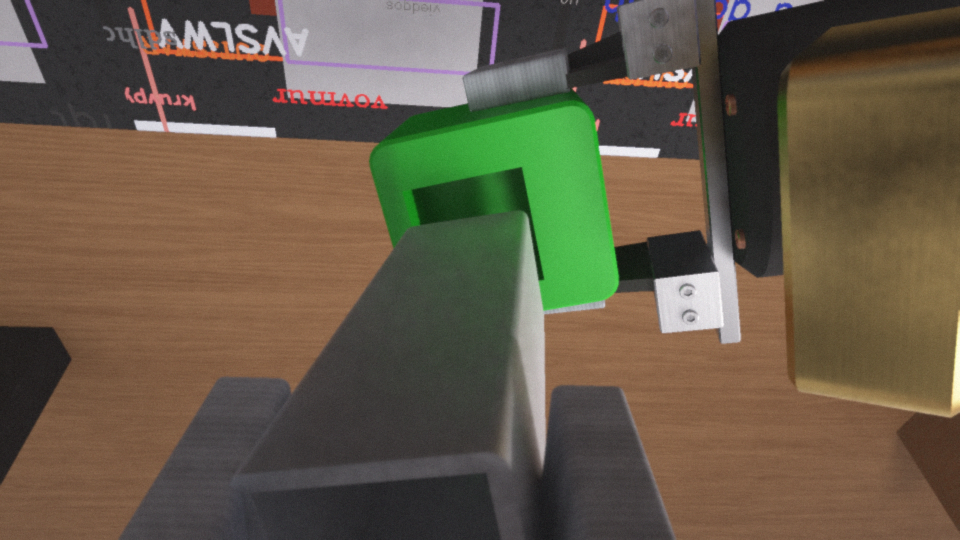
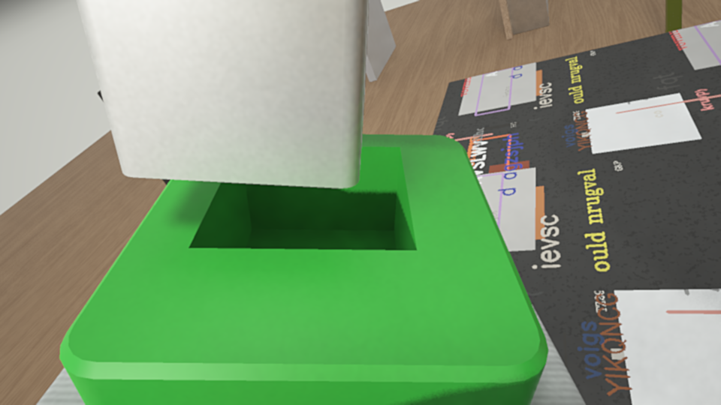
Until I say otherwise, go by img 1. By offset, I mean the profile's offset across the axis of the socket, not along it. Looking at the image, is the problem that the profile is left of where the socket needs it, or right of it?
It's right of it.
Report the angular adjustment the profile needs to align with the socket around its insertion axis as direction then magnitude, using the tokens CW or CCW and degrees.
CCW 2
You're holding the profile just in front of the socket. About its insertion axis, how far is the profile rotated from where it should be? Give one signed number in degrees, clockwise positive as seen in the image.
+2°
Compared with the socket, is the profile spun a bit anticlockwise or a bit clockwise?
clockwise
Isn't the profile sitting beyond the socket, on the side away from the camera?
Yes
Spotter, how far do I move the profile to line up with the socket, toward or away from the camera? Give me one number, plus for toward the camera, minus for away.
+7.0 mm
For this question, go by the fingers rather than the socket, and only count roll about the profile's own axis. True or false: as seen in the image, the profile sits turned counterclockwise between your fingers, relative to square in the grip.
True
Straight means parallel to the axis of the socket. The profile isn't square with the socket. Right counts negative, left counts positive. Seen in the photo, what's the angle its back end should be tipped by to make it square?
-2°
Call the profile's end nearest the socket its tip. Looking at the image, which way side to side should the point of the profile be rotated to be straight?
Left
